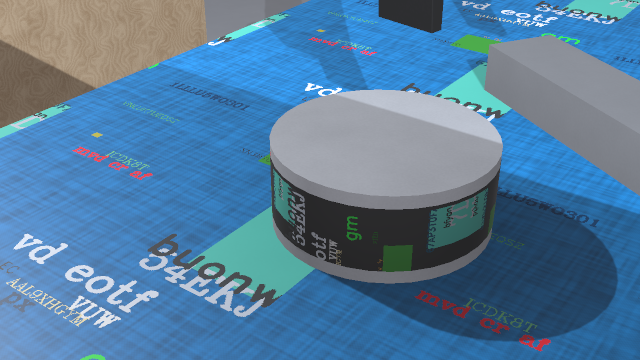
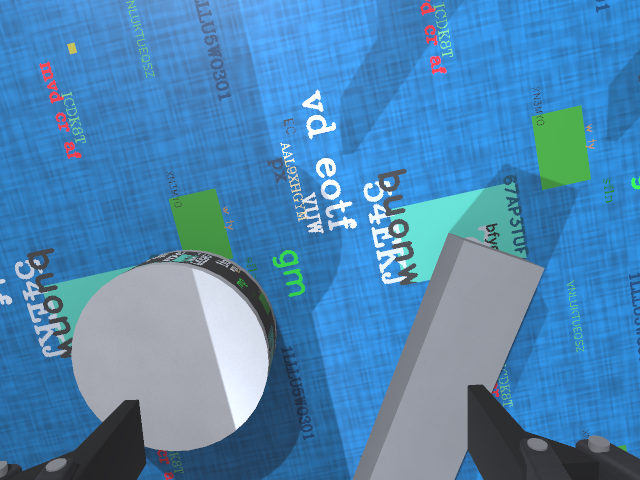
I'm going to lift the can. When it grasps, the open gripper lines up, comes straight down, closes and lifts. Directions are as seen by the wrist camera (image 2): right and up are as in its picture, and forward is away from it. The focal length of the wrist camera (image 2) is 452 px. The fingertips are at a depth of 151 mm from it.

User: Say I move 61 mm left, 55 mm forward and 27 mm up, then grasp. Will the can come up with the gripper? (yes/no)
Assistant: yes
